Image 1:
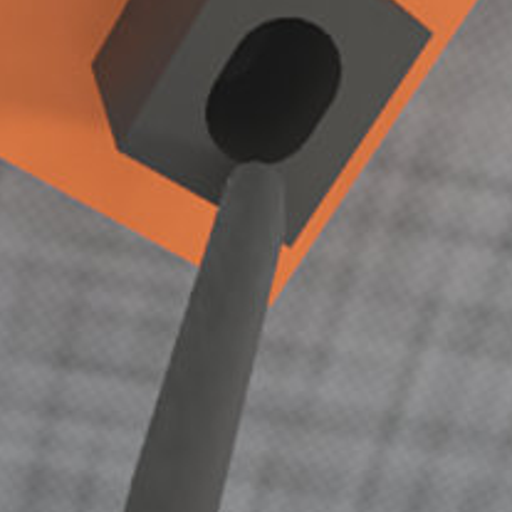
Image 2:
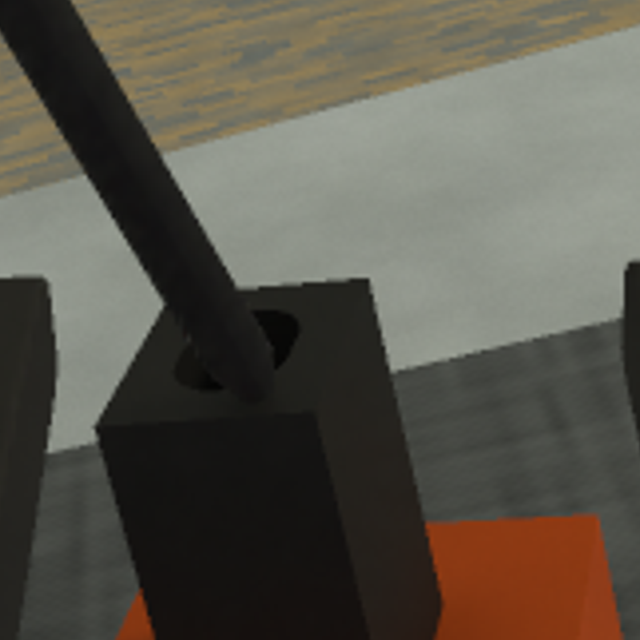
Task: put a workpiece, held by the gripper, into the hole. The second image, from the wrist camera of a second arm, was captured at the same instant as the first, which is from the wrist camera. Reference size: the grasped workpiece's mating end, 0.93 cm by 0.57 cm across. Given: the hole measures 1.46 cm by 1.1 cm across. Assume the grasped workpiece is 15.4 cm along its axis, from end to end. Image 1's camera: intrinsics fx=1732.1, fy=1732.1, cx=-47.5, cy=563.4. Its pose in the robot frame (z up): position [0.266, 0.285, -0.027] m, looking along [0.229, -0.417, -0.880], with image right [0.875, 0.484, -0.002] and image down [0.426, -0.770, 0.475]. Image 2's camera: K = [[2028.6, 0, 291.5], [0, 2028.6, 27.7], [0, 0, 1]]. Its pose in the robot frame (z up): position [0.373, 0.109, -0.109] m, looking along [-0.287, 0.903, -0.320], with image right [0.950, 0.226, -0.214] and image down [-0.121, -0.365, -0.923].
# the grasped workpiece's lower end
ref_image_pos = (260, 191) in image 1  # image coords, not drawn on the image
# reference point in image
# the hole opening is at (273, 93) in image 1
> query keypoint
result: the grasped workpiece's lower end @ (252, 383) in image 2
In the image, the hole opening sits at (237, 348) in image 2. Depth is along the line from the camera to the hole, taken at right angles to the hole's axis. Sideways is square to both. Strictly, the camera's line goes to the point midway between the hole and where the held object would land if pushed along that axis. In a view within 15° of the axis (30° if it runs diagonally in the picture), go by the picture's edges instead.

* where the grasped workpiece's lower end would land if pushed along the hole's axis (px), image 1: (258, 187)
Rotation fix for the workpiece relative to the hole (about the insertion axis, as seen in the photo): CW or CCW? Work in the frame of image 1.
CW
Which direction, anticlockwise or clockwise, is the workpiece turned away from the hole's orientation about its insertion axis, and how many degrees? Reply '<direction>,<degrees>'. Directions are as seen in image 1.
anticlockwise,36
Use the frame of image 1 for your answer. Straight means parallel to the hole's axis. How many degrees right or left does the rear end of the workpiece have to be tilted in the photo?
16° right.
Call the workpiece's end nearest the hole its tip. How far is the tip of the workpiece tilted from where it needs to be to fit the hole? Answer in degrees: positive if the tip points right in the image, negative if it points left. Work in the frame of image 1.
+16°
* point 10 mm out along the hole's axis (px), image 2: (212, 252)
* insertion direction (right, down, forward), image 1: [0.00, -0.48, 0.88]
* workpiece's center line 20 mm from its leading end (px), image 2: (152, 215)
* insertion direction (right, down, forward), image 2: [0.21, 0.92, 0.32]
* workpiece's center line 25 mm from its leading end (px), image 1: (227, 307)
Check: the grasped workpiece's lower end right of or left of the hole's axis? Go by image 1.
left
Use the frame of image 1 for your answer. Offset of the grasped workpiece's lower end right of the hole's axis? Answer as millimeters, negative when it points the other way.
-5.7
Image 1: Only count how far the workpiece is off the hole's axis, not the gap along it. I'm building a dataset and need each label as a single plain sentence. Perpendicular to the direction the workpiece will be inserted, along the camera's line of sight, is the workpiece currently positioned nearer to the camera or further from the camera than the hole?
It is positioned further from the camera.
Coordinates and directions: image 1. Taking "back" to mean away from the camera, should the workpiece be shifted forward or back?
forward
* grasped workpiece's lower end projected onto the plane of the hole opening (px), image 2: (255, 394)
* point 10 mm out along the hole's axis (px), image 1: (290, 119)
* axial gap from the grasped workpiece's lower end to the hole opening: 1.1 mm
